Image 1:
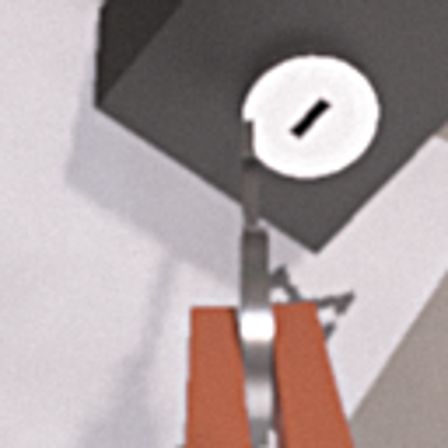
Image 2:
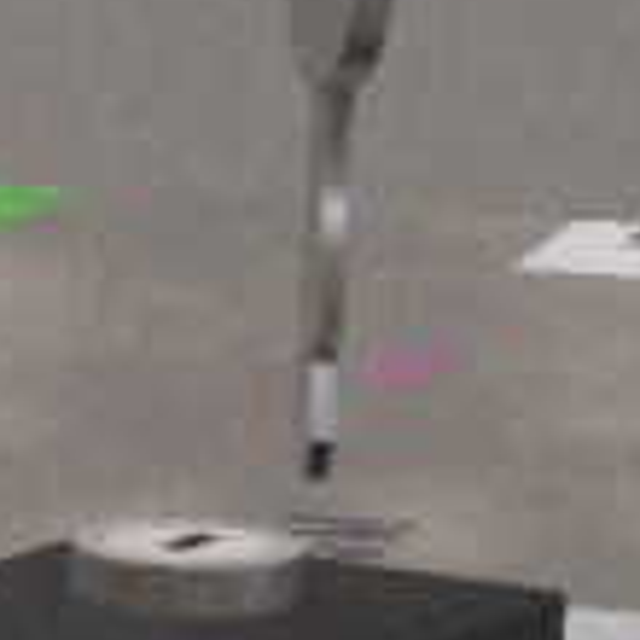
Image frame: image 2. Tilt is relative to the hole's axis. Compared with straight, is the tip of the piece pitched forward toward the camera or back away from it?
The tip is pitched forward toward the camera.
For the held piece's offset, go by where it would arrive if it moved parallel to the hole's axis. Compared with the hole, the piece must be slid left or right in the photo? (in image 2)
Left
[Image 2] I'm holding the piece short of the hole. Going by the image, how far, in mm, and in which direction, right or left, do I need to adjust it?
8.7 mm, left
